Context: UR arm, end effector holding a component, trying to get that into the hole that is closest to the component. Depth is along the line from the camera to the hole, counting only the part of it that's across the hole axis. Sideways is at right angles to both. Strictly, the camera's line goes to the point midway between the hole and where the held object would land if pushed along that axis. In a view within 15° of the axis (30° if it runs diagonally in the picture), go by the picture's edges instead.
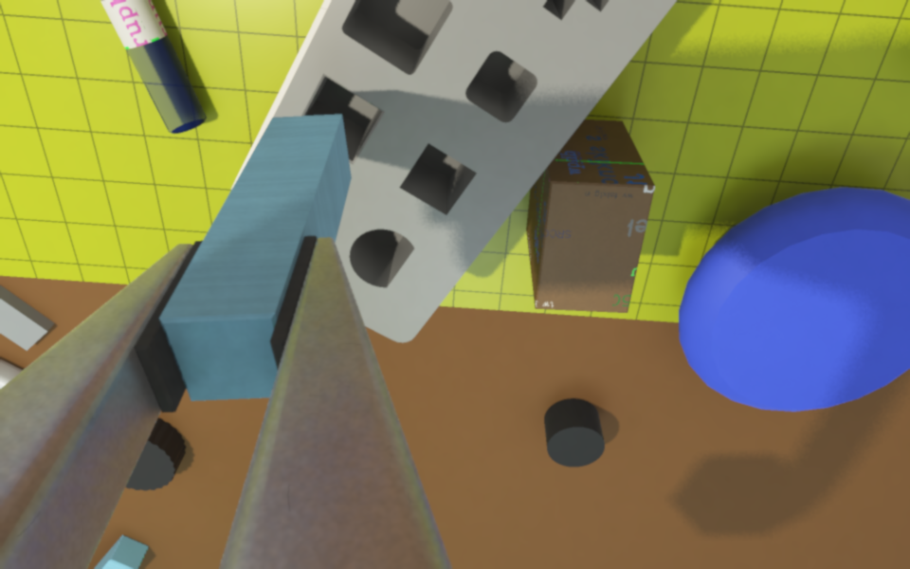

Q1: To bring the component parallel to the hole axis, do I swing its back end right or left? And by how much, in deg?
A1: Left, 3.3 degrees
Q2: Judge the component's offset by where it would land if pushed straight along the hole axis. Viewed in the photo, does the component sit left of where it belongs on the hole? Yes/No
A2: Yes
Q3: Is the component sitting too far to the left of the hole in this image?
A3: Yes
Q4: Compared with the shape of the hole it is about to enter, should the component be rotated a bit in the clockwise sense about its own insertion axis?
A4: Yes
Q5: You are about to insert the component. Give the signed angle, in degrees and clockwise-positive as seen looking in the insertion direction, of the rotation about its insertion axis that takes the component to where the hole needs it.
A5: +35.1°
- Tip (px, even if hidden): [313, 147]
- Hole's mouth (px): [338, 121]
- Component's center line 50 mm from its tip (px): [274, 247]
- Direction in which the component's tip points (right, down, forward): [-0.02, -0.58, 0.81]
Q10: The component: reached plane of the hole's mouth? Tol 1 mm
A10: No
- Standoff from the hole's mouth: 24.1 mm
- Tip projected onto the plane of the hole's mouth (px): [330, 116]
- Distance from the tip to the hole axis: 2.7 mm
